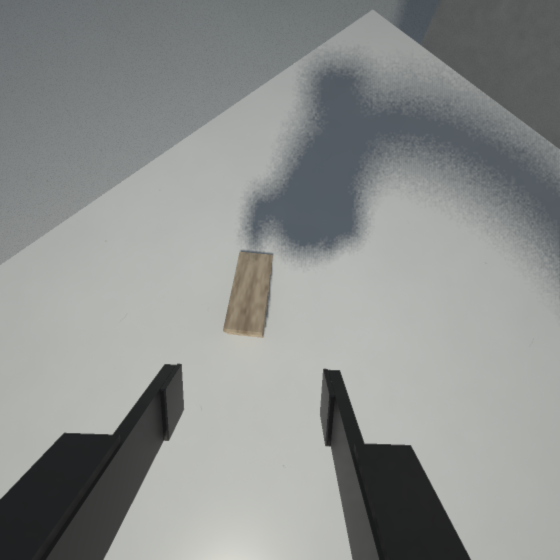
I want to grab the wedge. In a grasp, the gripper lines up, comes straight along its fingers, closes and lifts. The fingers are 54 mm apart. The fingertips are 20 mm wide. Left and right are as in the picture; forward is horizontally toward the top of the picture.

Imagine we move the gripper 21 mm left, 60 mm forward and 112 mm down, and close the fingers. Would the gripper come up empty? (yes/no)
no

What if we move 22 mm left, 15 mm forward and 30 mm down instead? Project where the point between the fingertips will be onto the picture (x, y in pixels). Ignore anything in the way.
(214, 353)
